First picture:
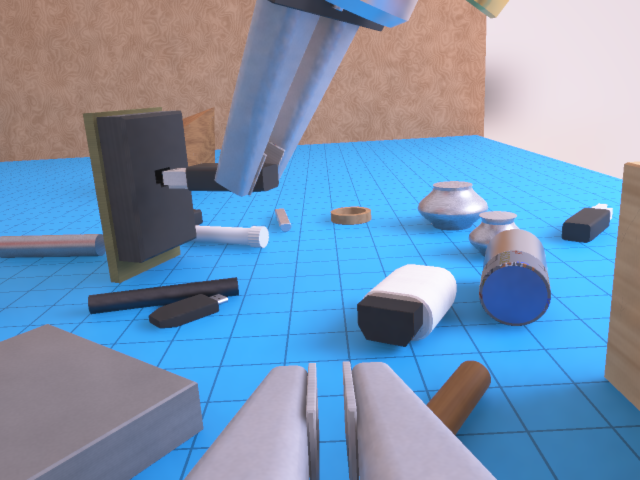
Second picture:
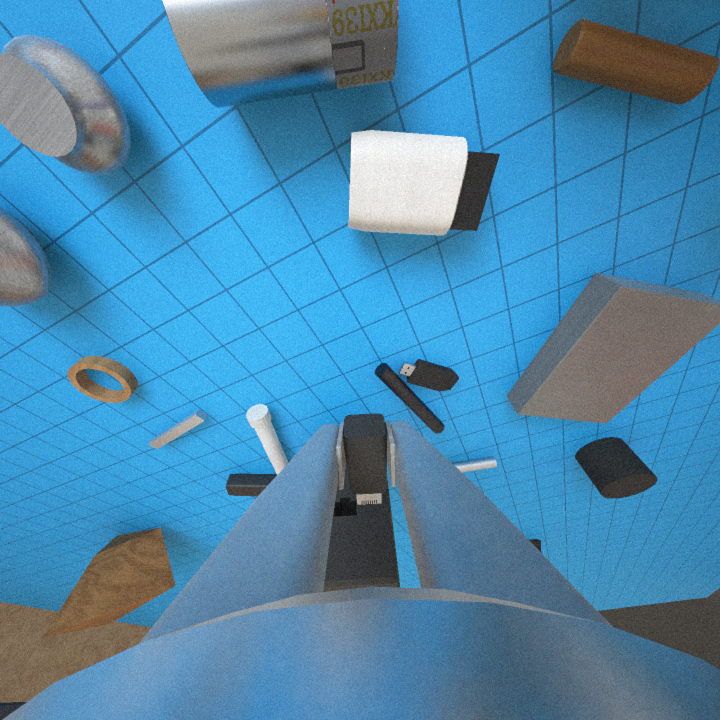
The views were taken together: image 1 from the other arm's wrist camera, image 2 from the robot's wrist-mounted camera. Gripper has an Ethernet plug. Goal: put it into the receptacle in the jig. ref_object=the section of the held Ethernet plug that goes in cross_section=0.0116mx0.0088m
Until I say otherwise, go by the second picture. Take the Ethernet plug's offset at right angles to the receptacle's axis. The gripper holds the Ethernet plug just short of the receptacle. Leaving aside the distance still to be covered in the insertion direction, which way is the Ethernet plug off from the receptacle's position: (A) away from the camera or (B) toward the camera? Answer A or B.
B
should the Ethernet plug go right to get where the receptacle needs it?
no
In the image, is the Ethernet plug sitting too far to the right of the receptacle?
Yes
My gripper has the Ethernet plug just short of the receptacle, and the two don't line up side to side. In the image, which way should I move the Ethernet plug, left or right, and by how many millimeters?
Left, 12.8 mm
